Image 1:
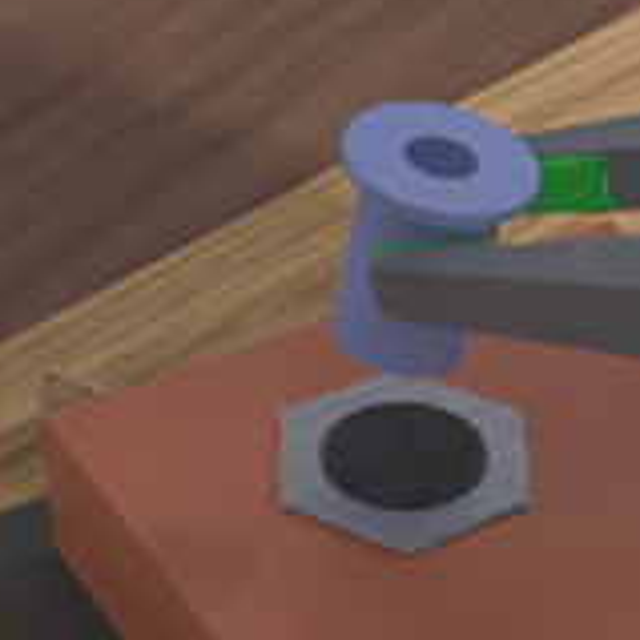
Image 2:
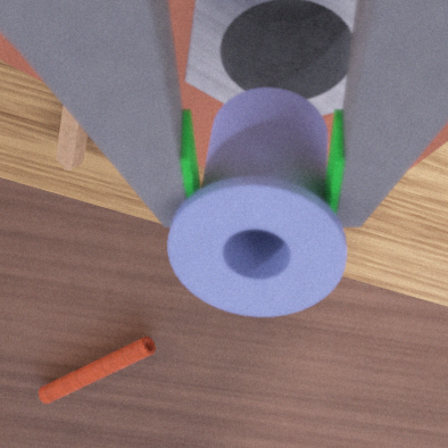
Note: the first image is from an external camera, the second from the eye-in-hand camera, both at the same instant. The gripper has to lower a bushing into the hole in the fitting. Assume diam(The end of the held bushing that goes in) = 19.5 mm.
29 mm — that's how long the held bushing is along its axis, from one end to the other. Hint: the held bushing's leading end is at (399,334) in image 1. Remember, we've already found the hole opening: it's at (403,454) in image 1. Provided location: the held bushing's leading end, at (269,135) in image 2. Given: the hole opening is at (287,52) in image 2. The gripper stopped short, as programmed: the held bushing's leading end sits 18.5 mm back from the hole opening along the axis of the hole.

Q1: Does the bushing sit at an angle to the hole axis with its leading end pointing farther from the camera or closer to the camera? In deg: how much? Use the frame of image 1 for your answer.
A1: 1 degree closer
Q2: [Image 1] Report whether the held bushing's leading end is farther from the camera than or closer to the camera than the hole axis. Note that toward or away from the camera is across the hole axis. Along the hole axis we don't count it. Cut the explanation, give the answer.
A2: Farther
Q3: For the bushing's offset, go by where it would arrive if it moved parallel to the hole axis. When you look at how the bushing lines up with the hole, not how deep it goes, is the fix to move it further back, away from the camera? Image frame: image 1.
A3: No
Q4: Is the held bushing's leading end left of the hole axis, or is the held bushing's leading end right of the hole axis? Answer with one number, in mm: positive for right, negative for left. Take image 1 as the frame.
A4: -1.1
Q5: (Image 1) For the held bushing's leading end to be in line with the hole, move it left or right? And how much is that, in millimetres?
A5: 1.1 mm right
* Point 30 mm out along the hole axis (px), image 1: (409,283)
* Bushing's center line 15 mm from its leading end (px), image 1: (420,245)
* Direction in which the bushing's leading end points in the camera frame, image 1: [-0.20, 0.75, 0.63]
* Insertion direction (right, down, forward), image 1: [-0.04, 0.76, 0.65]
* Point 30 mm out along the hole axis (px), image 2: (290,177)
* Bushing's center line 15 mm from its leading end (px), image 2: (263,193)
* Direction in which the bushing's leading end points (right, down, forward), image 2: [0.07, -0.64, 0.76]
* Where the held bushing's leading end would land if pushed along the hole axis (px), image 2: (269,62)
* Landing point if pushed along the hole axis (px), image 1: (396,437)
